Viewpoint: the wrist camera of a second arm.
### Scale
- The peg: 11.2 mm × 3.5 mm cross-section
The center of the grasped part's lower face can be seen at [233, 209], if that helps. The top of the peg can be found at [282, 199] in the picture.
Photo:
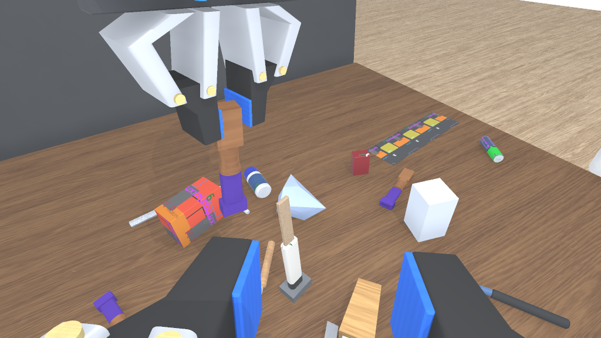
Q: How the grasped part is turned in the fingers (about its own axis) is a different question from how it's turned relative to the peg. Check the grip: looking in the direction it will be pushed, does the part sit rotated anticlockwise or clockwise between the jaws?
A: It sits rotated clockwise between the jaws.
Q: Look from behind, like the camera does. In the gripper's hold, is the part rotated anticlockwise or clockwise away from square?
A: It's rotated clockwise by 18 degrees.
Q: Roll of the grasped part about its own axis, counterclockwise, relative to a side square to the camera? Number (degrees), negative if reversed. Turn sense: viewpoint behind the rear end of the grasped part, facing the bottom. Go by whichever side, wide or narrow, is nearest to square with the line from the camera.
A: 17
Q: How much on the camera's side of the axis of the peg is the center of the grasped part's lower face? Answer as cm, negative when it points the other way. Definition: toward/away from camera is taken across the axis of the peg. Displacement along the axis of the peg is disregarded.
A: 0.81
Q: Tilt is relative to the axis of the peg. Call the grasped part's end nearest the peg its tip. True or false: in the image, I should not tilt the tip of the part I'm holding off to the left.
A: True
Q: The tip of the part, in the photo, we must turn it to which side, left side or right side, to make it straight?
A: right
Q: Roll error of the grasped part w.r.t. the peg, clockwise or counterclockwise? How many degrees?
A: Clockwise, 18°
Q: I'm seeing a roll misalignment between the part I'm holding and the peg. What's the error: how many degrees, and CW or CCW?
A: 18° CW
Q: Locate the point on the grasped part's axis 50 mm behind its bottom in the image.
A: [228, 148]
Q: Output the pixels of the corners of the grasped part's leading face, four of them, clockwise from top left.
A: [219, 208], [242, 201], [247, 209], [223, 217]
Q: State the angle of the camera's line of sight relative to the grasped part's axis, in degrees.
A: 46°
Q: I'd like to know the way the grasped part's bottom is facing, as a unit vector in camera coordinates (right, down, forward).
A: [-0.07, 0.80, 0.60]
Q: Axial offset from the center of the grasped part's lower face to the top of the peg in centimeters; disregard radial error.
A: 1.02 cm
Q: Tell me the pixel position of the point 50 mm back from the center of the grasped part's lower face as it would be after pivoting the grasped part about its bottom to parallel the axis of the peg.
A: [215, 150]
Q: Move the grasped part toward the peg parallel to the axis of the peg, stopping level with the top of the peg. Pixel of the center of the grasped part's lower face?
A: [236, 219]
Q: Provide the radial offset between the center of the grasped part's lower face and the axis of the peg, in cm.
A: 3.64 cm
